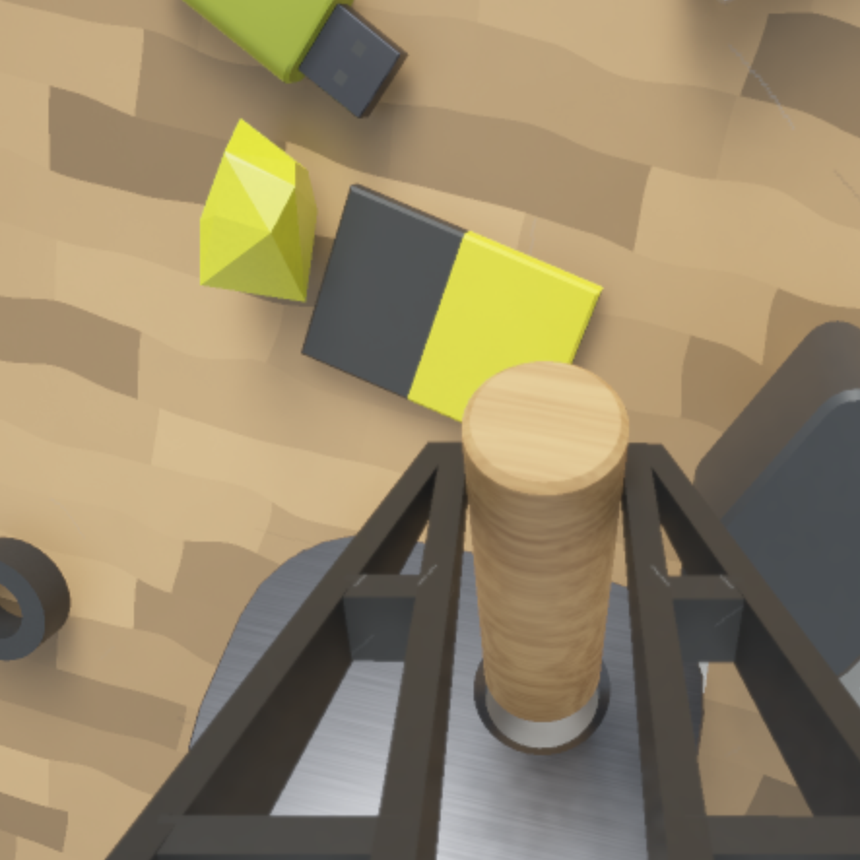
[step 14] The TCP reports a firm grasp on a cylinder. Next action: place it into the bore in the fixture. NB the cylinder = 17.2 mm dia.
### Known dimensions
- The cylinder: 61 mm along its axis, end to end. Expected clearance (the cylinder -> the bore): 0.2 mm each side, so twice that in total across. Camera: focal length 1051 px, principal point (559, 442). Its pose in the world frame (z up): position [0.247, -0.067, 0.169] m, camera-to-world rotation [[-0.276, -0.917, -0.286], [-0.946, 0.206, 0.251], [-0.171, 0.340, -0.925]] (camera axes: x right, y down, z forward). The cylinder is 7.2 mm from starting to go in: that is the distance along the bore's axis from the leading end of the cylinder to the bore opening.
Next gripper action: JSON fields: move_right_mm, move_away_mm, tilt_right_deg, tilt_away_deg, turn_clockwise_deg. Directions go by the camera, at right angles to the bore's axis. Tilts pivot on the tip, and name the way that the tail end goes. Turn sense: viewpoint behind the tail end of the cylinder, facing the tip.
{"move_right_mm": 0.0, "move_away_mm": 0.1, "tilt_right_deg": 0, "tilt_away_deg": 0, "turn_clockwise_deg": 0}

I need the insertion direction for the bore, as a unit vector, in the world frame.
[-0.77, 0.34, -0.54]

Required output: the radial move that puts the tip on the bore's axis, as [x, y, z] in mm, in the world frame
[0.1, 0.0, -0.1]

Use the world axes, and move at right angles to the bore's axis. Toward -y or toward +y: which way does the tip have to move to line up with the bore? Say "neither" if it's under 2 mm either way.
neither

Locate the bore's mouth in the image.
(542, 687)

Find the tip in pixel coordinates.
(542, 669)

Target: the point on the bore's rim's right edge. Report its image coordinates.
(599, 688)

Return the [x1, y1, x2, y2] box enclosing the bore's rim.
[485, 635, 599, 743]

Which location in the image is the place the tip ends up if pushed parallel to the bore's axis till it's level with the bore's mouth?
(542, 688)
